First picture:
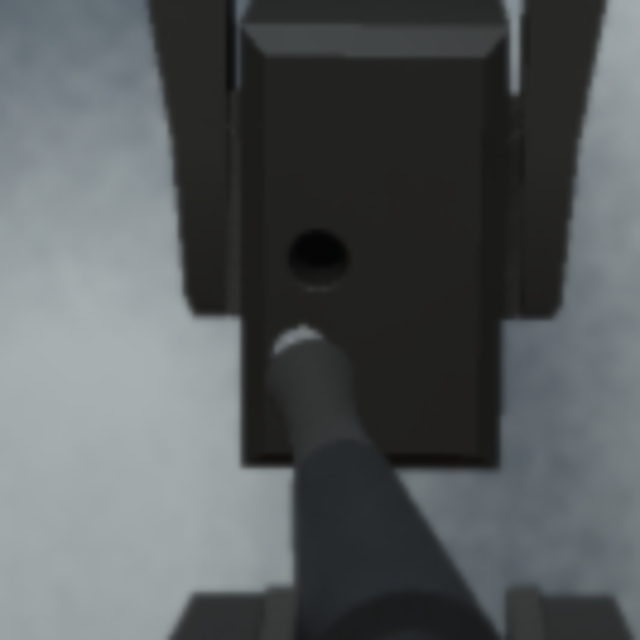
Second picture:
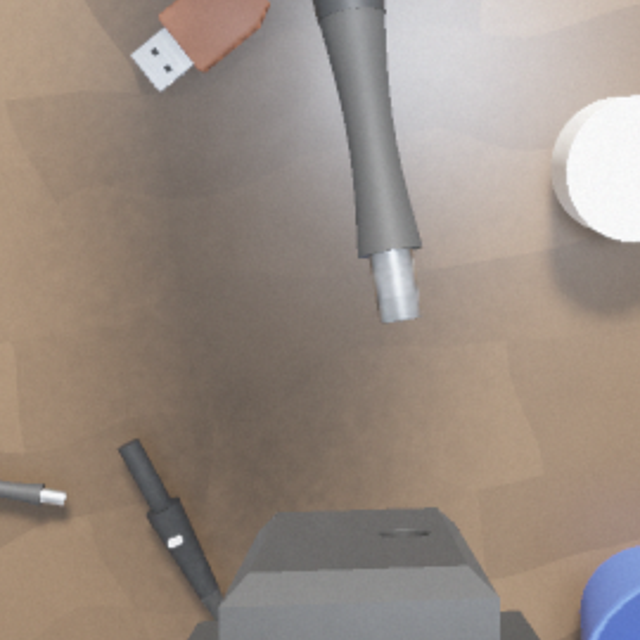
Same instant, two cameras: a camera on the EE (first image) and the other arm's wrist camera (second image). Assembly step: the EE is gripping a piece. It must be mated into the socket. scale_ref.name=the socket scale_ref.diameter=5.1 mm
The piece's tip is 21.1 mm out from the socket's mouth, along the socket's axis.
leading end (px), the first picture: [301, 355]
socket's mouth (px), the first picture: [318, 260]
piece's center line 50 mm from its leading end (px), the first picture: [383, 615]
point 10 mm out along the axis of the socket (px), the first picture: [312, 292]
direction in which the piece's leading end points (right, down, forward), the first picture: [-0.17, -0.22, 0.96]
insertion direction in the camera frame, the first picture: [-0.03, -0.23, 0.97]
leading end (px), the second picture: [401, 320]
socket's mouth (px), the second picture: [404, 533]
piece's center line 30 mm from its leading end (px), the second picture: [351, 18]
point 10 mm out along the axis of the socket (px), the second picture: [401, 432]
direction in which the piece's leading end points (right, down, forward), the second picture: [0.16, 0.98, 0.06]
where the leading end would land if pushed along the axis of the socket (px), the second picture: [407, 530]
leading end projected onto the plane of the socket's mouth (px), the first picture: [313, 281]
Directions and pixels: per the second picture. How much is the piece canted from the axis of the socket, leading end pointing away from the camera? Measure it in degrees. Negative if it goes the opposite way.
1
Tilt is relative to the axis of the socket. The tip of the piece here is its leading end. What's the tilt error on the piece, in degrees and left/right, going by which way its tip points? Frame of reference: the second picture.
8° right
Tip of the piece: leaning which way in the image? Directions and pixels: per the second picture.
Right
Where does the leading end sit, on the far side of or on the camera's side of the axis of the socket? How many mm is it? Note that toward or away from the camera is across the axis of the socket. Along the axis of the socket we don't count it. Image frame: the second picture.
far side, 2 mm
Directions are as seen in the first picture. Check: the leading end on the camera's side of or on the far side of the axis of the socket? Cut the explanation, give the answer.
far side
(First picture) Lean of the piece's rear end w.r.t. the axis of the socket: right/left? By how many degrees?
right, 8°
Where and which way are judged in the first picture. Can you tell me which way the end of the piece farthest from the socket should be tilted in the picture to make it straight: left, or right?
Left
